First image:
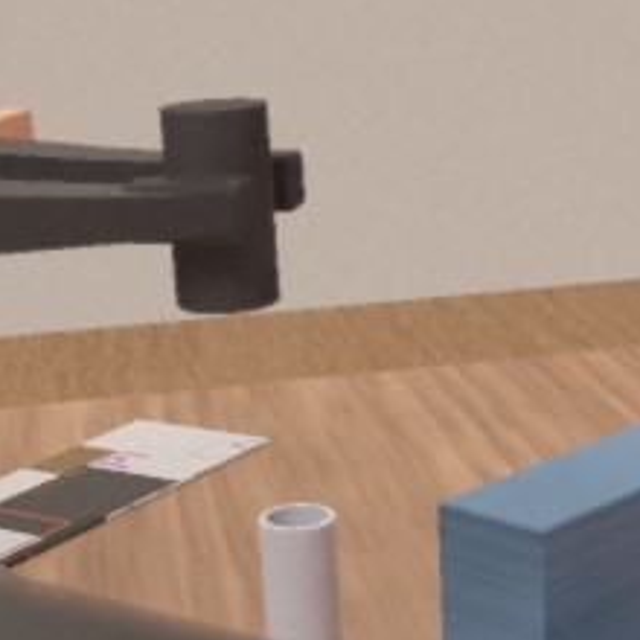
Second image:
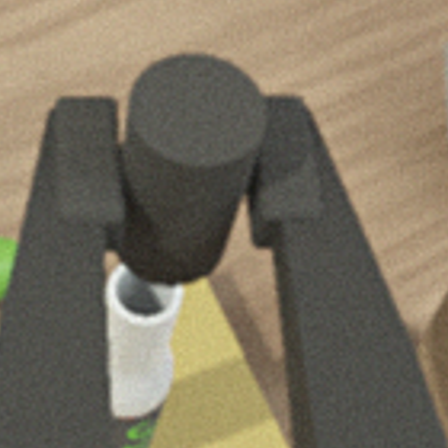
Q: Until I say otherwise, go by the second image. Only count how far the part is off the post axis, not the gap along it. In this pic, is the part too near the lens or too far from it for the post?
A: Too near

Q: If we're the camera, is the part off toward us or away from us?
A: toward us

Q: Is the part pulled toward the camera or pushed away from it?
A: pulled
